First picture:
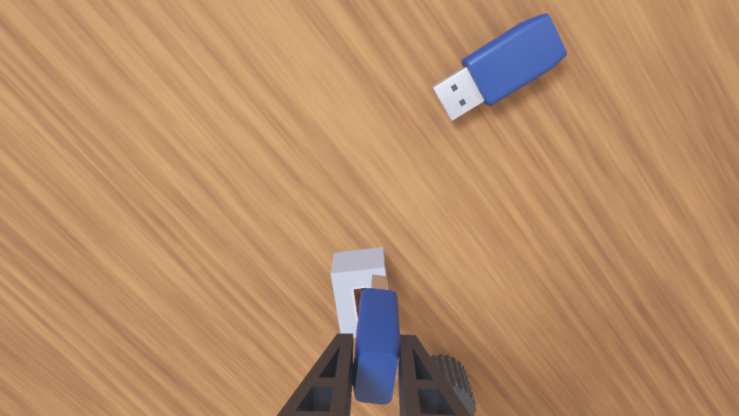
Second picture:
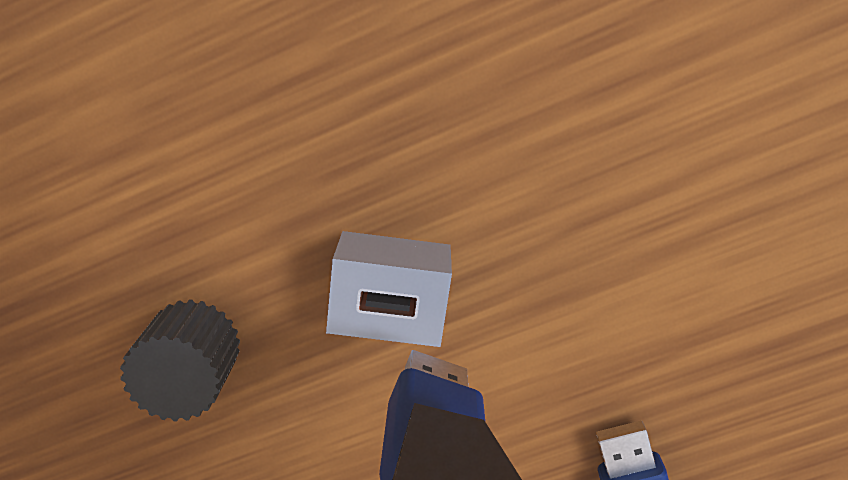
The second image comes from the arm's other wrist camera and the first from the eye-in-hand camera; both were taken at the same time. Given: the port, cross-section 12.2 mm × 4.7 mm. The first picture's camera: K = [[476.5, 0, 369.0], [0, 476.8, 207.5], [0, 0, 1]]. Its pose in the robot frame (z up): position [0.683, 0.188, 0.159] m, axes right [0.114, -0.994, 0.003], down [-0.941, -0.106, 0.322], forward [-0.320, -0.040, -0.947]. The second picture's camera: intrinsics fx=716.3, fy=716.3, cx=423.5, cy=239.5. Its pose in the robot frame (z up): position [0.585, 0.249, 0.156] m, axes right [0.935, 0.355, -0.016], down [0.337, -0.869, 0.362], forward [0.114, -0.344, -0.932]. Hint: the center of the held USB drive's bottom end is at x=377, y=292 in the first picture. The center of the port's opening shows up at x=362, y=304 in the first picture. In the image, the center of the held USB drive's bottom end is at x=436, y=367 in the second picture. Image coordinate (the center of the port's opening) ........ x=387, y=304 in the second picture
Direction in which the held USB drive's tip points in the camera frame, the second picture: [0.02, -0.33, 0.94]
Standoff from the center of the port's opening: 13.6 mm
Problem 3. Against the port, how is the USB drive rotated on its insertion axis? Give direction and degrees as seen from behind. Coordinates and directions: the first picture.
Clockwise 13°
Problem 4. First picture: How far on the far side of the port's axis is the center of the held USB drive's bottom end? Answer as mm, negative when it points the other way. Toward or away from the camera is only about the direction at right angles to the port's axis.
-12.0
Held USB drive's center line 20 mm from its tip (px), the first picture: x=376, y=330
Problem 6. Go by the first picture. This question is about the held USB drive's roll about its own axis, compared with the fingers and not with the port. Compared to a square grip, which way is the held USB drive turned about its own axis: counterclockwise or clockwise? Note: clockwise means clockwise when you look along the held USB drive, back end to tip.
Clockwise
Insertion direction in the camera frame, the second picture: [0.02, -0.36, 0.93]
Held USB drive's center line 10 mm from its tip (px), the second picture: x=435, y=394
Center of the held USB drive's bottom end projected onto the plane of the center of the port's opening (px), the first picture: x=376, y=272
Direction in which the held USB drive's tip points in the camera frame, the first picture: [0.02, -0.33, 0.94]
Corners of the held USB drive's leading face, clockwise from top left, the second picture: x=412, y=348, x=467, y=368, x=459, y=386, x=404, y=367
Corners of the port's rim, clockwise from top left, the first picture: x=353, y=289, x=367, y=287, x=371, y=319, x=357, y=320
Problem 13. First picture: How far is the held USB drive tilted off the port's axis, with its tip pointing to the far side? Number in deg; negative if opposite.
-1
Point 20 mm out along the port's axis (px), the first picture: x=361, y=338
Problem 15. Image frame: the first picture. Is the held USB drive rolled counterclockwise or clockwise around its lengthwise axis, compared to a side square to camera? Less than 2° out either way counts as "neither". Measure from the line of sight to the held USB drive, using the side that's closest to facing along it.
Clockwise
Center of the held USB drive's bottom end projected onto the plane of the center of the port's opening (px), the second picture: x=436, y=334
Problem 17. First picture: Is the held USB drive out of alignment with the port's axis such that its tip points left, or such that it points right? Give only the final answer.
Right
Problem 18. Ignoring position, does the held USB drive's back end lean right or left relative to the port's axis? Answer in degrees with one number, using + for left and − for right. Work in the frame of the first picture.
+2
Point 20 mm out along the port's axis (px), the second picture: x=381, y=350
